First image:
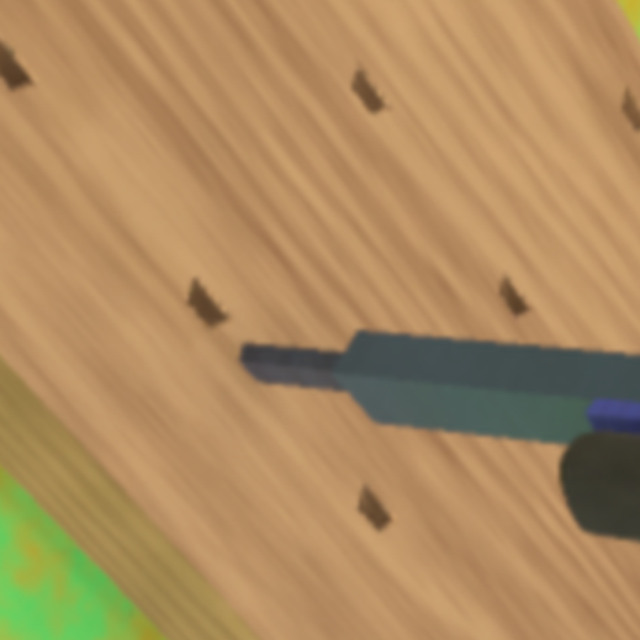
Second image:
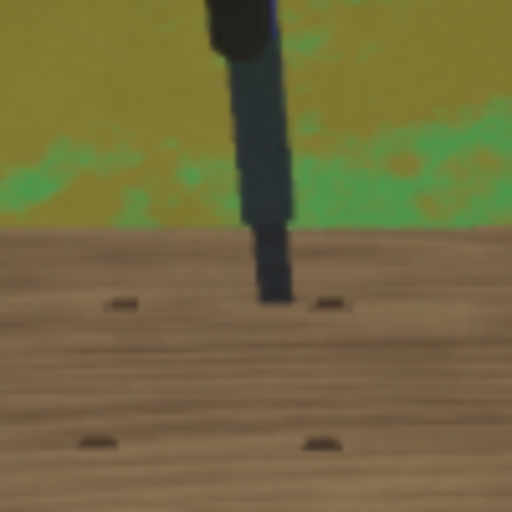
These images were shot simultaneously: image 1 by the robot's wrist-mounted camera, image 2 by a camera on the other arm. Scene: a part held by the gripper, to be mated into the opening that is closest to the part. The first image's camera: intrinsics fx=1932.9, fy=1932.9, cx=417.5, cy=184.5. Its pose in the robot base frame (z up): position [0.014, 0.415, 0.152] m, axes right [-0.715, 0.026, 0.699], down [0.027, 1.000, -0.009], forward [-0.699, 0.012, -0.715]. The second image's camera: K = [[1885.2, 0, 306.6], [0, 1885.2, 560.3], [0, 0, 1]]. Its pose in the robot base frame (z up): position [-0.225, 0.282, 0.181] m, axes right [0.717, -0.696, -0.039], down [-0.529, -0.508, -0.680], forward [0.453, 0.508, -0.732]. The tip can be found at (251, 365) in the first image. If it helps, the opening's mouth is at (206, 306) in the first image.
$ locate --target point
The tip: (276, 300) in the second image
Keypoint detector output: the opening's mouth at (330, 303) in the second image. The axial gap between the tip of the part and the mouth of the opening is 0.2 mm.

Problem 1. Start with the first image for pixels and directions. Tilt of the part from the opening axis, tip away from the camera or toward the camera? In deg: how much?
toward, 1°

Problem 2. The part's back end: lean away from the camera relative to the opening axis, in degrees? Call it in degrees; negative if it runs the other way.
1

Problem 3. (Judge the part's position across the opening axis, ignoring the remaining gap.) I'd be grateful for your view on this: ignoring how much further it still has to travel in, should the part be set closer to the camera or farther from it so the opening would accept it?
closer

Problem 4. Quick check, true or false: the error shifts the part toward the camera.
False

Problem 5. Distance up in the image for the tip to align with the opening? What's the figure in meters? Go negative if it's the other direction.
0.005

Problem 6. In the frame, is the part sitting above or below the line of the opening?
Below
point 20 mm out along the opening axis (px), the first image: (362, 315)
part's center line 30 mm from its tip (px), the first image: (503, 390)
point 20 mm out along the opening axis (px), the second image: (325, 180)
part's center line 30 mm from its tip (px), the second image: (259, 111)
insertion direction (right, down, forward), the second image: [0.04, 0.68, 0.73]
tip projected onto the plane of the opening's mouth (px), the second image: (276, 301)
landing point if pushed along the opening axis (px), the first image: (250, 365)

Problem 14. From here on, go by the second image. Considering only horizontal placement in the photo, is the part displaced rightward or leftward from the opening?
It's displaced leftward.

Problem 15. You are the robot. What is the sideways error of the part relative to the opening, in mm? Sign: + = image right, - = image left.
-7 mm
